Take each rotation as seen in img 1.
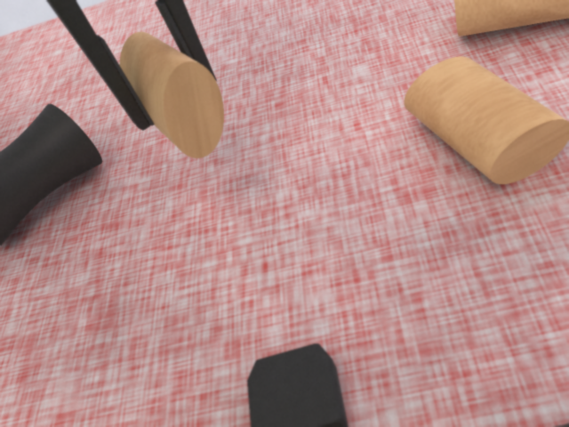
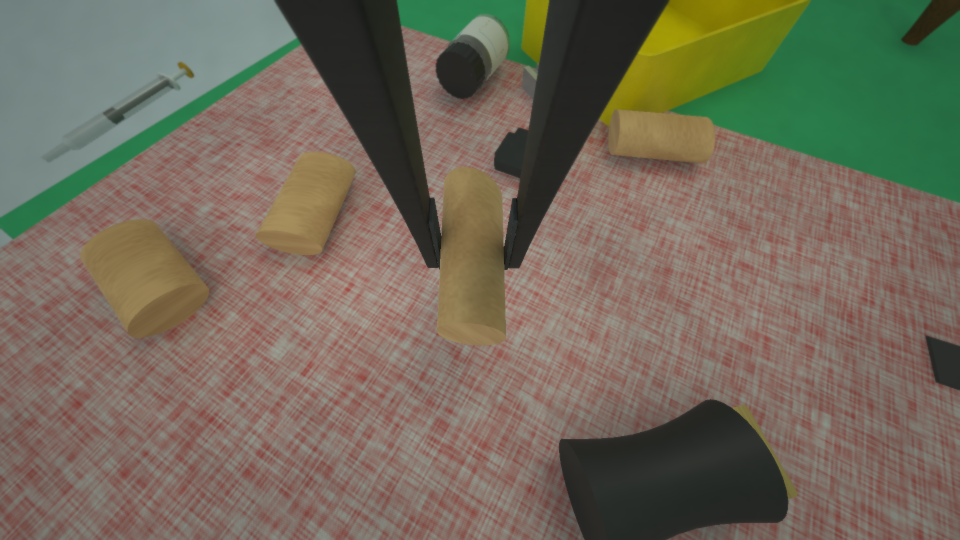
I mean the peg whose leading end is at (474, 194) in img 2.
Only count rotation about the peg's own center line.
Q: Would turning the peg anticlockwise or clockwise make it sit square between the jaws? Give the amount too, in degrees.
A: Anticlockwise, 18°

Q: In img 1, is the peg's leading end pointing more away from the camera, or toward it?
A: Toward
